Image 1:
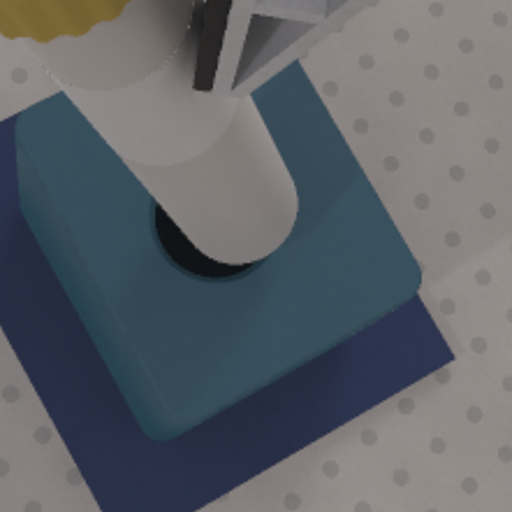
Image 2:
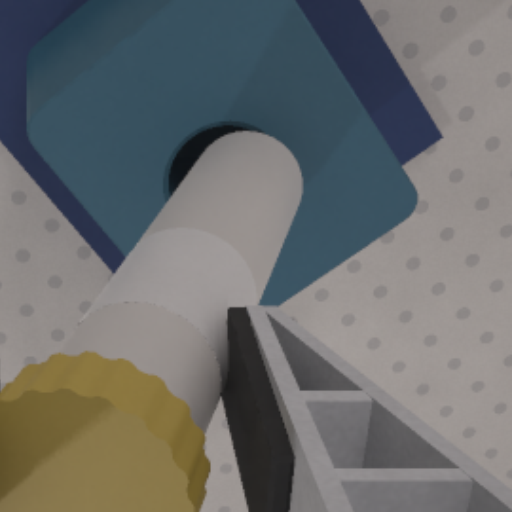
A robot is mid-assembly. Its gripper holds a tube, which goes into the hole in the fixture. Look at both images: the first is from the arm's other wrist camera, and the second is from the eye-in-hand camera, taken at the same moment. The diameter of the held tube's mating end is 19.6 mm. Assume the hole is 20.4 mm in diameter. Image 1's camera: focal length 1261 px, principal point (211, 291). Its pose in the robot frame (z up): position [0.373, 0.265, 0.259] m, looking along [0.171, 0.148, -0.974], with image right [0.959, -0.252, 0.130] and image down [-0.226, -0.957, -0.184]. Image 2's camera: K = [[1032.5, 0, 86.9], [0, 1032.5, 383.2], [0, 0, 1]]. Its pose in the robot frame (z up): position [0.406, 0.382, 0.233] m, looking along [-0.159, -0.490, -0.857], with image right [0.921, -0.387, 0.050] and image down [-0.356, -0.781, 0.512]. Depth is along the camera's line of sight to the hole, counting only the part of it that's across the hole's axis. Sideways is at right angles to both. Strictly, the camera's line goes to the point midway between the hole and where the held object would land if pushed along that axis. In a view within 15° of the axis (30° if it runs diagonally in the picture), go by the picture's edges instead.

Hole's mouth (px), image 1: (215, 217)
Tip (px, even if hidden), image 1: (240, 208)
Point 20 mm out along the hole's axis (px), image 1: (232, 186)
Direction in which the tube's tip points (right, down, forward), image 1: [0.22, 0.24, 0.94]
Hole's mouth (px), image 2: (224, 181)
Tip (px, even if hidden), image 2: (248, 183)
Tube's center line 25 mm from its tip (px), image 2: (220, 233)
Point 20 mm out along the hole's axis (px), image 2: (243, 223)
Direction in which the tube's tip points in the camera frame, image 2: [0.31, -0.48, 0.82]
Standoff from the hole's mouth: 4 mm
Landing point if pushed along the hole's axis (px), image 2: (244, 175)
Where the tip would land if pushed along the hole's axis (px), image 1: (236, 214)
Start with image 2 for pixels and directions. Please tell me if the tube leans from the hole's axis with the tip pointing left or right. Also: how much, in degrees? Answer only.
Right, 18°
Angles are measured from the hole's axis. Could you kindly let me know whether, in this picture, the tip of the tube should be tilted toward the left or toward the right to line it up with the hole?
The tip should be tilted toward the left.
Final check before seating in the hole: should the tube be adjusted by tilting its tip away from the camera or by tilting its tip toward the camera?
It should be adjusted by tilting its tip 11° toward the camera.
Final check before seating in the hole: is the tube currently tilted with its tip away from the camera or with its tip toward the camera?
It is tilted with its tip 11° away from the camera.
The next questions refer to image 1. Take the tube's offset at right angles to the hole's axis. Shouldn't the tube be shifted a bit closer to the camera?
Yes
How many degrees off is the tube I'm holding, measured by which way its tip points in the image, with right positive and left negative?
19°
